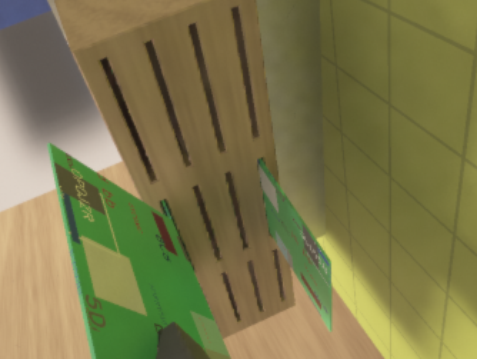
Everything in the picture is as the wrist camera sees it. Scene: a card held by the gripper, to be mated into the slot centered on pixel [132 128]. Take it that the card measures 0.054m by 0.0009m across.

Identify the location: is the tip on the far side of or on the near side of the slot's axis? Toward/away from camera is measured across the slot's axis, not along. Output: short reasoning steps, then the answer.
Tip at (117, 186), slot at (132, 128)
Gap along the axis ≈ 20.8 mm
Pushed straight in, it lands at (102, 143)
Its miss has a component of 4.4 px to the far side
Scale that way ≈ 2.34 px/mm
Offset = 4.4 / 2.34 = 1.9 mm
Final answer: Far side
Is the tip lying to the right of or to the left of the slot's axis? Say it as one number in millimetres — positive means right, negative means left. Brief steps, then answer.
Tip at (117, 186), slot at (132, 128)
Gap along the axis ≈ 20.8 mm
Pushed straight in, it lands at (102, 143)
Its miss has a component of 33.1 px left
Scale that way ≈ 3.06 px/mm
Offset = 33.1 / 3.06 = 10.8 mm
Final answer: -10.8
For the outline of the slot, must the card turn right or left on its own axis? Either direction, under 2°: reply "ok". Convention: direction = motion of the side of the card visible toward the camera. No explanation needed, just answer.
Right
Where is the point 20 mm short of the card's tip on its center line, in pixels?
(134, 236)
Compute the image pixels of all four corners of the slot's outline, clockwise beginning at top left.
(100, 61), (107, 58), (157, 180), (151, 182)
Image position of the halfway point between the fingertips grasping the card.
(171, 344)
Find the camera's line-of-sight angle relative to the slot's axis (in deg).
40
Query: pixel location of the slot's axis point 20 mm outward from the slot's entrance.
(149, 167)
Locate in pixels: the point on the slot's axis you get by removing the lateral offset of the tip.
(149, 169)
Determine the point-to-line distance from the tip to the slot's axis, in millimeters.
11.0
